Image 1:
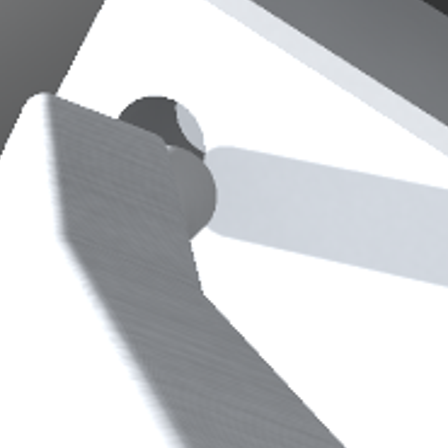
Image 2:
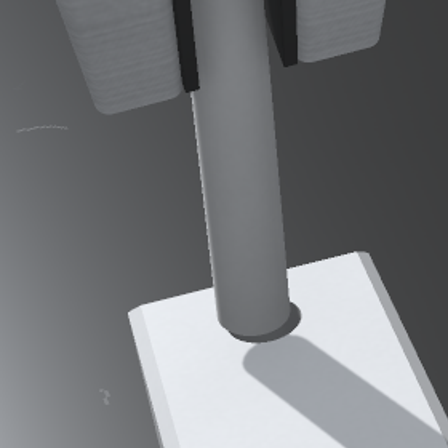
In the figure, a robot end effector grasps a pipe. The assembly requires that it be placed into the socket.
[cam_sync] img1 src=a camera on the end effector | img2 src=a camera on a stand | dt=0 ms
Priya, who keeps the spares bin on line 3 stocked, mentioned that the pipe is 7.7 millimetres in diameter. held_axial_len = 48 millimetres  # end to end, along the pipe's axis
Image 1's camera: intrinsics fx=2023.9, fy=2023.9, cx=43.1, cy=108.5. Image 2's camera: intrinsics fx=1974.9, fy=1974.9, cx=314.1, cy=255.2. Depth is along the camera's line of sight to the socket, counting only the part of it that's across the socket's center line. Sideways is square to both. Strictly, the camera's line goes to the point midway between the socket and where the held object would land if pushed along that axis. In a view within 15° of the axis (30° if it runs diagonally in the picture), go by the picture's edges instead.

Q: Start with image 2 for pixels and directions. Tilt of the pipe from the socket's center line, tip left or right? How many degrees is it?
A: Left, 4 deg
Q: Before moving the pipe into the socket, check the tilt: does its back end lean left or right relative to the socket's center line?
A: Right
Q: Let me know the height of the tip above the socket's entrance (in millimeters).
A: 3.8 mm
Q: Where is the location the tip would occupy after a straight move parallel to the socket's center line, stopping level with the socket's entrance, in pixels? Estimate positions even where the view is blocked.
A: (259, 341)
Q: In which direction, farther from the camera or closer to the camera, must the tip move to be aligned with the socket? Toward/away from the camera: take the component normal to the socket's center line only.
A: Farther
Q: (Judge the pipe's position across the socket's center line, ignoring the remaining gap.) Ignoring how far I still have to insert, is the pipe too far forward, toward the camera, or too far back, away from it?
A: It's too far forward.
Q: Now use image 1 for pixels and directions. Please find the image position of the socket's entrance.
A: (158, 144)
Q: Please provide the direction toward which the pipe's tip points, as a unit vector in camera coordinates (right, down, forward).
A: [0.34, -0.19, 0.92]
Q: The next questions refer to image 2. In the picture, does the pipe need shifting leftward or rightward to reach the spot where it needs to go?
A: It needs shifting rightward.
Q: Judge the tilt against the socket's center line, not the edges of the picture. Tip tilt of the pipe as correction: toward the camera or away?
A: As correction, the tip should be tilted 5° toward the camera.
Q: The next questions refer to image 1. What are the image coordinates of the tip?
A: (169, 193)
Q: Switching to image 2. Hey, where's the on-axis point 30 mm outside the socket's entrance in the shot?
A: (216, 74)
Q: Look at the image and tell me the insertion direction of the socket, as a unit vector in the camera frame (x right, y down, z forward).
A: [0.14, 0.82, 0.55]
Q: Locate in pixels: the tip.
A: (253, 312)
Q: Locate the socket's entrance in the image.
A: (264, 320)
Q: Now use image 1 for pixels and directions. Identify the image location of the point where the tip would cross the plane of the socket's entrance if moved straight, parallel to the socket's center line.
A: (187, 182)
